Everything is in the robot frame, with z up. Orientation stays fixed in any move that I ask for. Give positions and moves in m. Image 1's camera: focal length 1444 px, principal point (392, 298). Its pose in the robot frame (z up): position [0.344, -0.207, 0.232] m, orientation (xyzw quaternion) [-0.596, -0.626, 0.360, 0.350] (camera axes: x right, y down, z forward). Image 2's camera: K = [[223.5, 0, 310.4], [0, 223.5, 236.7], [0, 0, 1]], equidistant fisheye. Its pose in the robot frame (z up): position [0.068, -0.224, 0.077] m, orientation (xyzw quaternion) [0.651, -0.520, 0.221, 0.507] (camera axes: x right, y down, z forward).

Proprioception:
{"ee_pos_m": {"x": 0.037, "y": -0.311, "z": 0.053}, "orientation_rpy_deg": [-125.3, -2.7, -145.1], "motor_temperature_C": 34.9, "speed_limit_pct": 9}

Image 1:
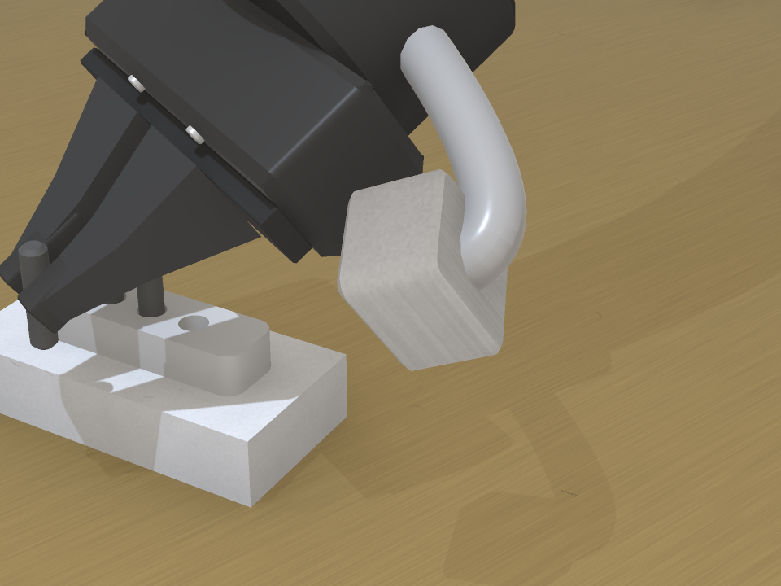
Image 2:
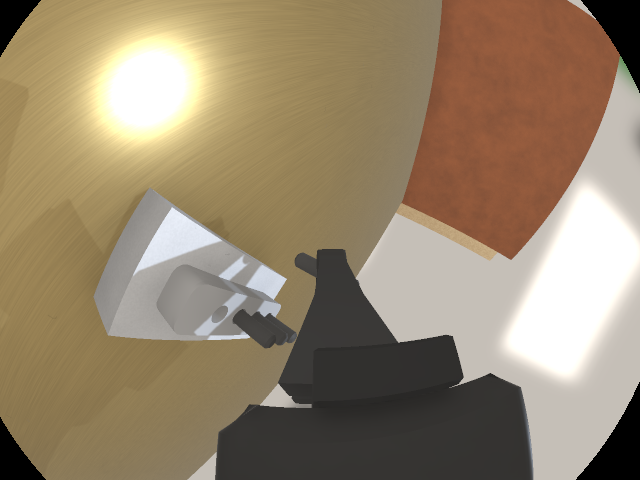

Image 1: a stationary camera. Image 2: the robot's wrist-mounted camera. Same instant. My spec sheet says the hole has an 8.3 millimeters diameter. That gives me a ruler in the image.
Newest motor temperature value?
34.9 C
